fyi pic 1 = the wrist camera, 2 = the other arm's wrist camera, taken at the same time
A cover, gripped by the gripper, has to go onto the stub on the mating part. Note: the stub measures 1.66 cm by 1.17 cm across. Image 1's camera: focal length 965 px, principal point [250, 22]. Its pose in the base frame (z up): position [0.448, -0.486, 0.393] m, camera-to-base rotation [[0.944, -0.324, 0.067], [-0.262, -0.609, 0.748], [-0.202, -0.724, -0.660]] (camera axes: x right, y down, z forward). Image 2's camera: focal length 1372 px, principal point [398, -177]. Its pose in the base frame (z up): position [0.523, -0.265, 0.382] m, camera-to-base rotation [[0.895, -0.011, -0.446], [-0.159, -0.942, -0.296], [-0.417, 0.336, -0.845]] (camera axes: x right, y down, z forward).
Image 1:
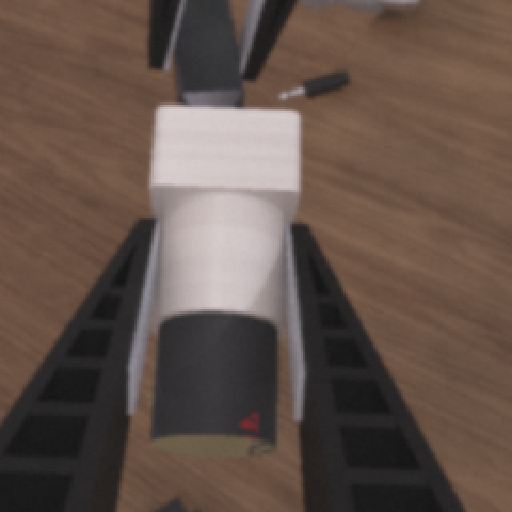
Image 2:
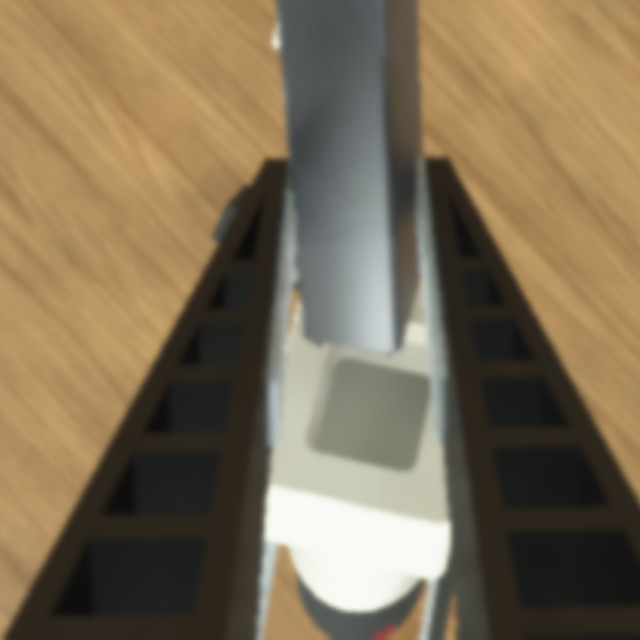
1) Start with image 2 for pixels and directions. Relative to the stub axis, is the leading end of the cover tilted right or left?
right
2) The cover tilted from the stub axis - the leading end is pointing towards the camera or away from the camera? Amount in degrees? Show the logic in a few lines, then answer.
Leading end at [375, 387]
30 mm back along its center line: [367, 500]
If it were straight, that would be at [385, 566]
The difference has a component of 59.4 px away from the camera
At about 6.79 px/mm, that's 59.4 / 6.79 = 8.7 mm
Its back end leans asin(8.7 / 30) = 17° that way, so its leading end points towards the camera
Answer: 17° towards
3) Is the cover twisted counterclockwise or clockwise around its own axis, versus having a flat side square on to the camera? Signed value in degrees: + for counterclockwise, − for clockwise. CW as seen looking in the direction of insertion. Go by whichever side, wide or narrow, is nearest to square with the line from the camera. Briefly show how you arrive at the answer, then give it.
Across its leading end, its midline runs from [280, 366] to [471, 409]
Square to the camera, that would run from [277, 379] to [473, 395]
So it's rolled about 9° counterclockwise
Answer: 9
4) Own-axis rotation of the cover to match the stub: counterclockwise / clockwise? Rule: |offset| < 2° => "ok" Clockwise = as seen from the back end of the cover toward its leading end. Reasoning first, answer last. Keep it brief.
Across its leading end, its midline runs from [280, 366] to [471, 409]
Matched to the stub, that would run from [280, 366] to [471, 409]
So it's rolled about 0°
Answer: ok
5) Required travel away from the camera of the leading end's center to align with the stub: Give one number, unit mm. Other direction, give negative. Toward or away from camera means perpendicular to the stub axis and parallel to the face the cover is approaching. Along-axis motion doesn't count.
5.3
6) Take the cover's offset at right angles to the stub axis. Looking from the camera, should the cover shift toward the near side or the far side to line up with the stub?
Far side
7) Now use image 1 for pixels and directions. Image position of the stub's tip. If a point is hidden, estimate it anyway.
[212, 130]
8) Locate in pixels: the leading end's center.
[226, 143]
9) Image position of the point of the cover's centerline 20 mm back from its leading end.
[221, 257]
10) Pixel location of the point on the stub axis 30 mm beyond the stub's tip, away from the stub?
[230, 276]
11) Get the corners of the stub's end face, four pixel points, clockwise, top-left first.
[186, 106], [239, 102], [237, 153], [187, 157]
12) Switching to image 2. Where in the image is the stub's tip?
[367, 307]
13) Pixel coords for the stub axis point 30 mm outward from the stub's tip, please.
[377, 490]
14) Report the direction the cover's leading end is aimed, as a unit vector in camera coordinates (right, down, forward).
[0.05, -0.76, -0.65]
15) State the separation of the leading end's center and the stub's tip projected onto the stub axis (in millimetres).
7.2
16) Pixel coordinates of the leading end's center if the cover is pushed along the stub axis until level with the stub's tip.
[372, 340]
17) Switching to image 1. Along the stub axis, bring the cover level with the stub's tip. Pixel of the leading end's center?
[222, 111]
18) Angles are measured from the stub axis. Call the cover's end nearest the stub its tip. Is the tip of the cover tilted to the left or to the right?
The tip is tilted to the right.
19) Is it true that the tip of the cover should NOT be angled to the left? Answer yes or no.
no
